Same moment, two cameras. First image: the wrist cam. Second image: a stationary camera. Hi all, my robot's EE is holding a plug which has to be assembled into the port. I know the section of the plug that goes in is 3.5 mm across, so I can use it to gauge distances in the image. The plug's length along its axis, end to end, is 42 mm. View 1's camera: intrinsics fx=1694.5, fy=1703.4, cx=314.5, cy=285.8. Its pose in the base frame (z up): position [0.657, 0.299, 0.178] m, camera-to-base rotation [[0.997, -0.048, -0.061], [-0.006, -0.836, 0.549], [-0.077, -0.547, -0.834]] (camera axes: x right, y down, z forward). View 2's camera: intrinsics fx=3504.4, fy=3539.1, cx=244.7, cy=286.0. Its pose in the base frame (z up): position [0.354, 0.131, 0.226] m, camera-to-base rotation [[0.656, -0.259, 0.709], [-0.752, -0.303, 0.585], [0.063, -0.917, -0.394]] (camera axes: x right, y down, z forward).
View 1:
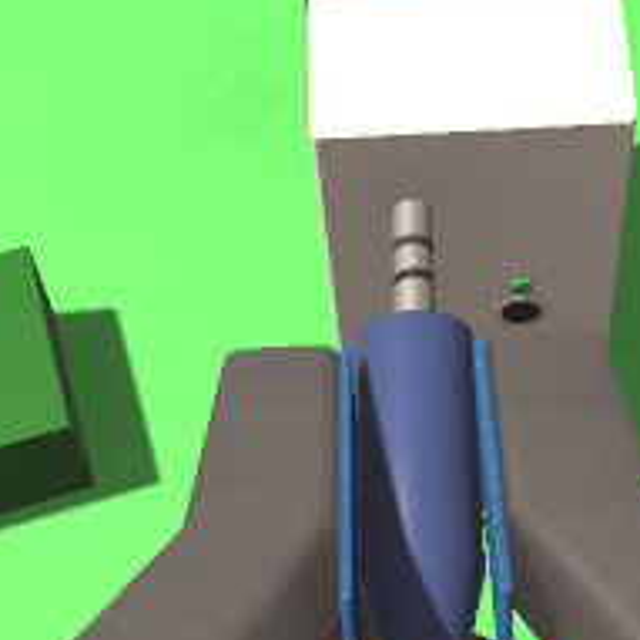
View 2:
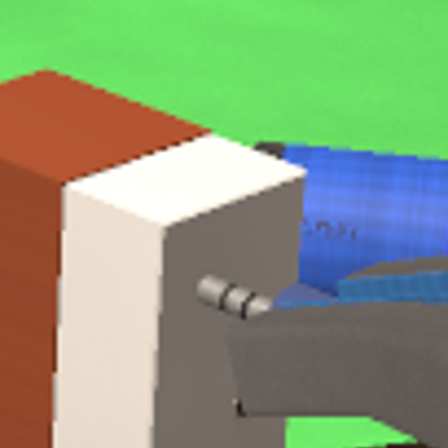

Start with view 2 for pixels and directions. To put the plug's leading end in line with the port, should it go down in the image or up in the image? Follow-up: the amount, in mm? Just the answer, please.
Down, 11.0 mm

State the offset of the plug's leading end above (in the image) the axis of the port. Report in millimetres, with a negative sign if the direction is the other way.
11.0

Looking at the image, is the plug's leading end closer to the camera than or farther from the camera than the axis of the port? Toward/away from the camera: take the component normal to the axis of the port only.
Closer

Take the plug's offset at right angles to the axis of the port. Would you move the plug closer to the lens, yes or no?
No
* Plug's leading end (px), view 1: (412,207)
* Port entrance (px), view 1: (521,312)
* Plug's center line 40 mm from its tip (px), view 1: (423,635)
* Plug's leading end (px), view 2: (203,287)
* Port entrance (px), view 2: (246,402)
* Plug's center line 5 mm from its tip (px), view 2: (233,300)
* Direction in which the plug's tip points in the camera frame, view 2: [-0.74, -0.30, 0.60]
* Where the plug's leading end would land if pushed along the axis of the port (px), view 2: (202,287)
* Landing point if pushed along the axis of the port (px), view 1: (411,205)
